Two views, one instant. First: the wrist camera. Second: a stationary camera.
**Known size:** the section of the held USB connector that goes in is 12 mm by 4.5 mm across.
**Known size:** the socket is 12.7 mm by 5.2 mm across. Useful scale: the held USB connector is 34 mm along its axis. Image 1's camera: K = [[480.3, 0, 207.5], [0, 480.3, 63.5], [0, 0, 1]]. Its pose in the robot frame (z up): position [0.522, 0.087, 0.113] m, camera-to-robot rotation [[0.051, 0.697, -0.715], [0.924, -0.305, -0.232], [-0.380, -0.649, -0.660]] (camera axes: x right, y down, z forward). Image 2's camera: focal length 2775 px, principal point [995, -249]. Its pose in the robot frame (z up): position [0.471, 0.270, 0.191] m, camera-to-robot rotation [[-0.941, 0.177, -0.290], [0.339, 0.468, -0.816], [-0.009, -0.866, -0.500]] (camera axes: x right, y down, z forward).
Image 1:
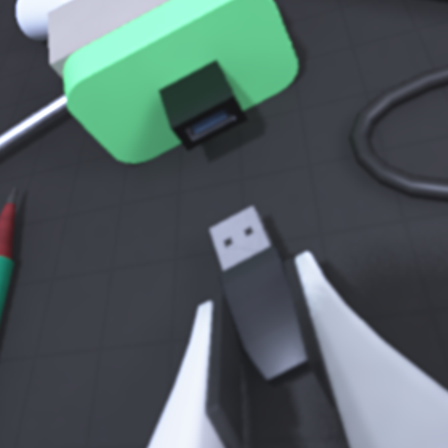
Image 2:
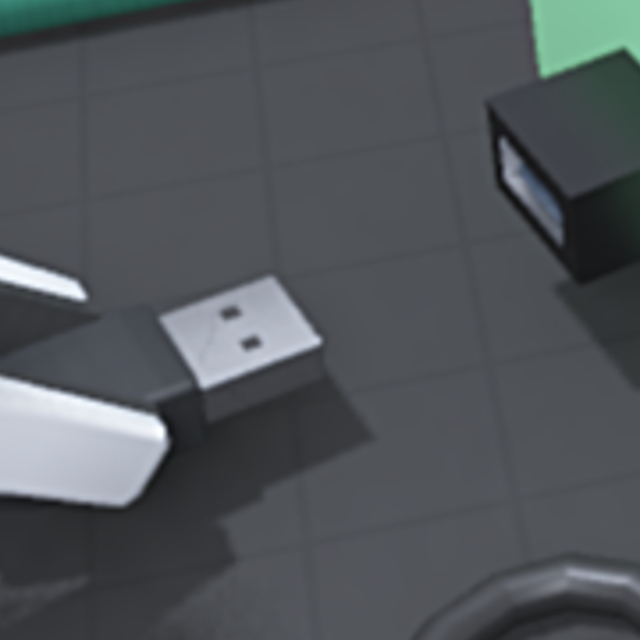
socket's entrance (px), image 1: [210, 124]
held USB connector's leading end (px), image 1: [234, 220]
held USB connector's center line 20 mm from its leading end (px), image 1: [264, 300]
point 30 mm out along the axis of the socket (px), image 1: [249, 220]
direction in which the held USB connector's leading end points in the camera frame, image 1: [-0.27, -0.57, 0.78]
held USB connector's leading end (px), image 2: [300, 325]
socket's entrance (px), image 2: [531, 191]
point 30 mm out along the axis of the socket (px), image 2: [236, 310]
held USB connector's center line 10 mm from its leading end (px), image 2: [199, 363]
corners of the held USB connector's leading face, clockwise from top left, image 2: [273, 273], [322, 341], [326, 378], [278, 310]
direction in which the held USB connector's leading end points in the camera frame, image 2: [0.82, -0.25, 0.51]
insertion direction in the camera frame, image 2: [0.83, -0.29, 0.48]
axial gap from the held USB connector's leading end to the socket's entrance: 23.2 mm
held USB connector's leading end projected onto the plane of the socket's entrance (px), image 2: [519, 236]
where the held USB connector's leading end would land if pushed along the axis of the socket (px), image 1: [207, 149]

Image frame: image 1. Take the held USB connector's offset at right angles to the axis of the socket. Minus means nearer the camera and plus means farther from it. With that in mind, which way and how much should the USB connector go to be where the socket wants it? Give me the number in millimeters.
-9.3 mm

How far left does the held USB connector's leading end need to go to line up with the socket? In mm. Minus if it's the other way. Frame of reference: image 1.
-3.2
